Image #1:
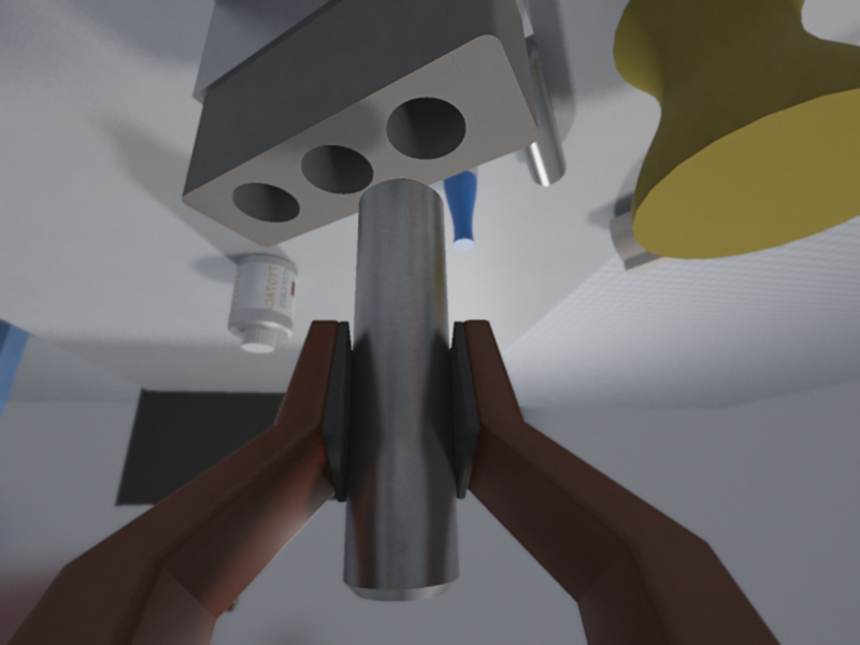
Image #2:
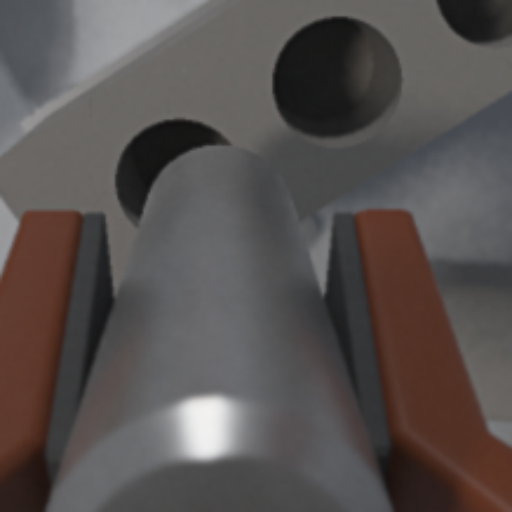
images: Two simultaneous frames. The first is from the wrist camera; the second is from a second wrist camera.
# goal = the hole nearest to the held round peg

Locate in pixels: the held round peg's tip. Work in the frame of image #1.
[401, 201]
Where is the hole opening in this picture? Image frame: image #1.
[426, 131]
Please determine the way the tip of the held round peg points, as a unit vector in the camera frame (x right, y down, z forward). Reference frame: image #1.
[-0.02, -0.93, 0.36]
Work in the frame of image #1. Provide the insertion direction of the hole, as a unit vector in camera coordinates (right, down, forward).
[-0.02, -0.93, 0.36]
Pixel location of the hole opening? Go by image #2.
[180, 182]
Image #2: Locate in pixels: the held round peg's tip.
[220, 214]
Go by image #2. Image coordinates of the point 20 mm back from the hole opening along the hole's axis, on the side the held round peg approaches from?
[174, 216]
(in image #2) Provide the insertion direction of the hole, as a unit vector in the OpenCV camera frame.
[-0.07, -0.25, 0.96]
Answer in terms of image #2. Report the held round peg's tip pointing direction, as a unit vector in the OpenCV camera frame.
[-0.06, -0.25, 0.97]
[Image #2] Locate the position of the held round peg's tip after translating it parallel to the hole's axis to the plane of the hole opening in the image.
[219, 180]
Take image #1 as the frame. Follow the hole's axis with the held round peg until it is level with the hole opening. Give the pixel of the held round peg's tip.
[401, 131]
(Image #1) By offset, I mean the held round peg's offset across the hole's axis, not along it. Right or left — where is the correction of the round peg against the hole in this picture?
Right
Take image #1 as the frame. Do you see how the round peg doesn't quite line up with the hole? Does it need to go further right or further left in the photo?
It needs to go further right.
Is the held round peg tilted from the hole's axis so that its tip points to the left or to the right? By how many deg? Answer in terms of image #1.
0°
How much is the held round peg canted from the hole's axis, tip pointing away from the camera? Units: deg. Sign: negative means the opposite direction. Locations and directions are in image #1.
0
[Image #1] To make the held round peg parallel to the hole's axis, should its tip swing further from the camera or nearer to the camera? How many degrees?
0°
